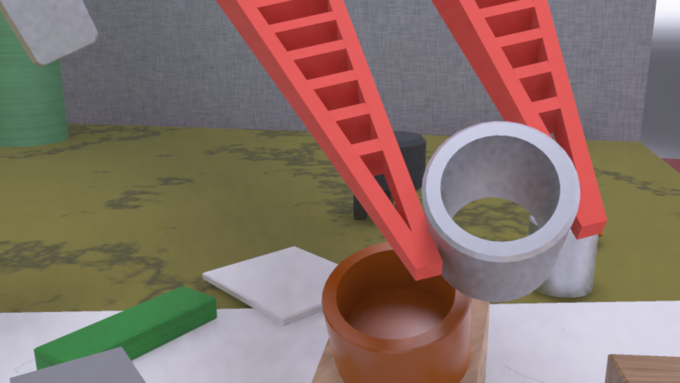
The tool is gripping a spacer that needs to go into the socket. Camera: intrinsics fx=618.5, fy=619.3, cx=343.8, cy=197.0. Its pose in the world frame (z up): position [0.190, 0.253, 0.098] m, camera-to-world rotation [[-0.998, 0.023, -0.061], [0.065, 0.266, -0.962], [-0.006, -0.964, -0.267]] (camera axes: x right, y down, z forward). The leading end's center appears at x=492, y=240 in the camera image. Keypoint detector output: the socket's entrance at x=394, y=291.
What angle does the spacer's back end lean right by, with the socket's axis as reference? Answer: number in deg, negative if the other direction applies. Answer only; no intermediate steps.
-1

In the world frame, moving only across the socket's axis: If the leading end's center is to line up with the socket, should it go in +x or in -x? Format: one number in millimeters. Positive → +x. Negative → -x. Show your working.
Move right ≈ -20.9 mm, along [-0.98, 0.20, 0.08]
Move away from the camera ≈ -1.3 mm, along [-0.15, -0.90, 0.40]
x: -20.9 × -0.98 + -1.3 × -0.15 = 20.7 mm
So: +20.7

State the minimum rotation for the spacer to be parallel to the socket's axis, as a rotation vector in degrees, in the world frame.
[27, -6, -2]

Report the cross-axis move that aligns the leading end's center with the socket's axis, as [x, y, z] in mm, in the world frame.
[20.6, -2.9, -2.3]

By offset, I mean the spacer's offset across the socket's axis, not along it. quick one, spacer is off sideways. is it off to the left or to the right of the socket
to the right

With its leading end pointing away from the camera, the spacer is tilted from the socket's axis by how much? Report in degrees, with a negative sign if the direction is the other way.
+28

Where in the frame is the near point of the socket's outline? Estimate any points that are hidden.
x=393, y=339

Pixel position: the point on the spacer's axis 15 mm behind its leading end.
x=496, y=213

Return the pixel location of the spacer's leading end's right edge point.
x=557, y=237

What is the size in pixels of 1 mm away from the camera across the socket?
3.4

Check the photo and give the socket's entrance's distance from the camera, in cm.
13.7 cm

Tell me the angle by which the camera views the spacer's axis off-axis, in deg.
19

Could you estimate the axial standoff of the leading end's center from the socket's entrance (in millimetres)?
12.7

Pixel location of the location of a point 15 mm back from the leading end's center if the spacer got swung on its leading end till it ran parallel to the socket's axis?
x=494, y=182

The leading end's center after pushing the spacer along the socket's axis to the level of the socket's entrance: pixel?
x=492, y=283

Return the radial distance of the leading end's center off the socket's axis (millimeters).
21.0
